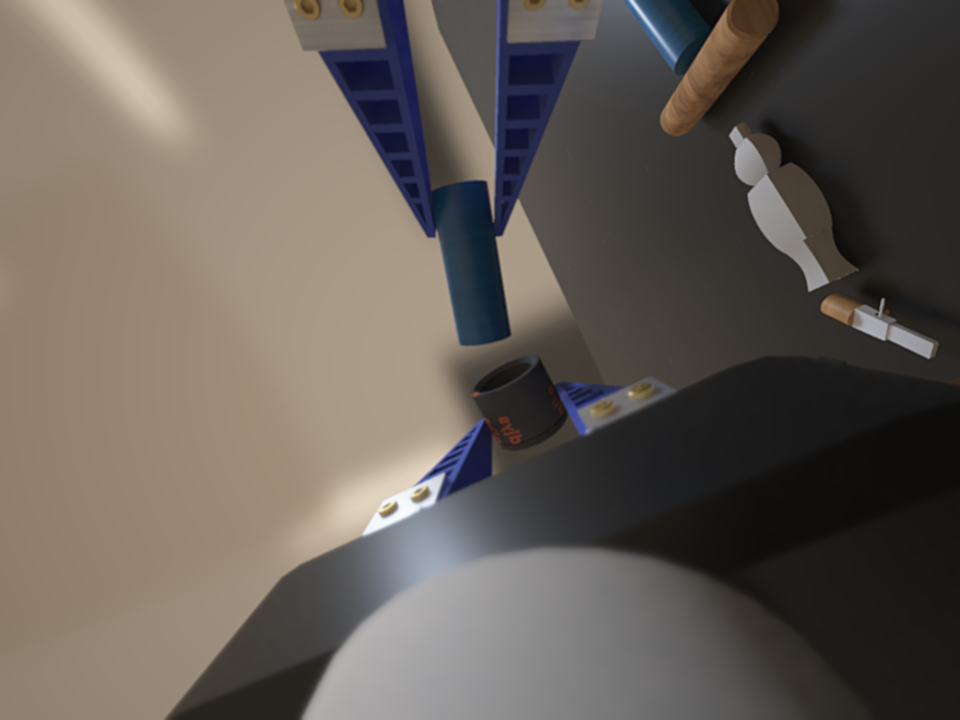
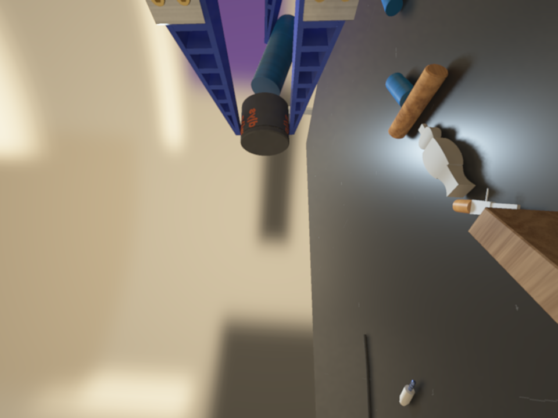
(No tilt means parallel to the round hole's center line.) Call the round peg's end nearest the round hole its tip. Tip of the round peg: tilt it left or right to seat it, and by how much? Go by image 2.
Right by 18°
